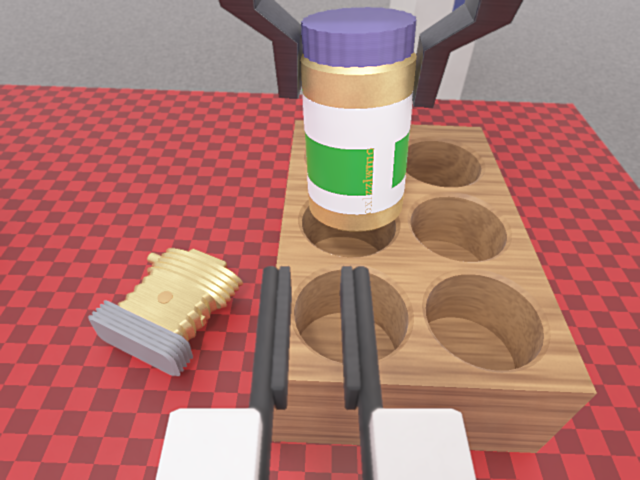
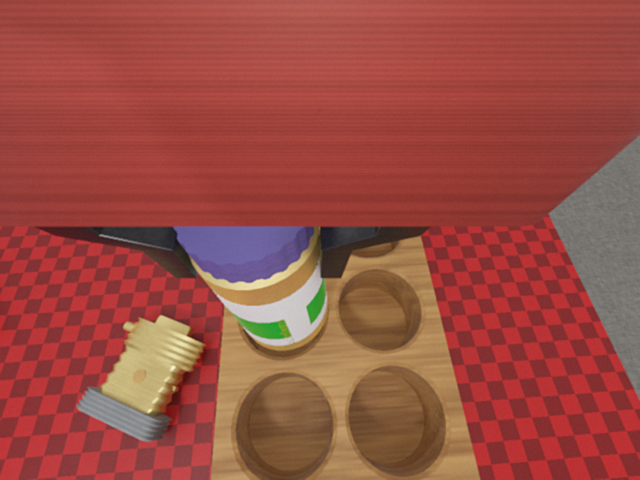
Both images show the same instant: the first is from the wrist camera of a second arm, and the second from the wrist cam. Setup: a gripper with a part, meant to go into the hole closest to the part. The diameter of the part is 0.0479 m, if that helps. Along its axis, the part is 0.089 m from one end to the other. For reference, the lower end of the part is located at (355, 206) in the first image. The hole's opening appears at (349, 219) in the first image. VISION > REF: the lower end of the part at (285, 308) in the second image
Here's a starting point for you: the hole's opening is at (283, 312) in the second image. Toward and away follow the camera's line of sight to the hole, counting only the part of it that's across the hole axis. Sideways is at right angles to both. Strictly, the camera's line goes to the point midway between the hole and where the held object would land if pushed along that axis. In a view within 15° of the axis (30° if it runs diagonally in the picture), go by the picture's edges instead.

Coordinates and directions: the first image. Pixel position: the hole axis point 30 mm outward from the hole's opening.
(353, 174)
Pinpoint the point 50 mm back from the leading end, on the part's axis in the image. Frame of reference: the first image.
(356, 113)
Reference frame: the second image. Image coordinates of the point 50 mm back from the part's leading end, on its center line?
(267, 264)
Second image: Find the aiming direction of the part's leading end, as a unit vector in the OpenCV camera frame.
[0.07, 0.55, 0.83]
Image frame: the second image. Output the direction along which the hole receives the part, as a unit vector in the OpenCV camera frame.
[0.00, 0.45, 0.89]
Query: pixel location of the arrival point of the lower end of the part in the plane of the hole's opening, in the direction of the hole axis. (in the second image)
(287, 313)
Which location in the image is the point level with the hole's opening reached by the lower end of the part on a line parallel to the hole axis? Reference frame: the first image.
(353, 221)
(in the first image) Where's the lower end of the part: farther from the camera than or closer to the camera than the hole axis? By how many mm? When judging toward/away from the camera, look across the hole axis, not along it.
closer, 0.6 mm
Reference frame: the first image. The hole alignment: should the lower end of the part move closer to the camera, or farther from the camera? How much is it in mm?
farther, 0.6 mm
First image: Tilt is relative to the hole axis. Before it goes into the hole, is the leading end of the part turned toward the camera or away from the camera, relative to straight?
toward
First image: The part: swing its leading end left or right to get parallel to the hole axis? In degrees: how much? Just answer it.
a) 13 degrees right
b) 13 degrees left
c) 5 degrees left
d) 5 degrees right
c
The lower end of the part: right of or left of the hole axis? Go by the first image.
right
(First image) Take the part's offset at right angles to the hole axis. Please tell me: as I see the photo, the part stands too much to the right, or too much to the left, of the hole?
Too much to the right
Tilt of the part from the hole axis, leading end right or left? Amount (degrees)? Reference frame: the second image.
right, 2 degrees
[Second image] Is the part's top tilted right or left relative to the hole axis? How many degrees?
left, 2 degrees
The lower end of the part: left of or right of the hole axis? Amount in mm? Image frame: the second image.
right, 2.1 mm
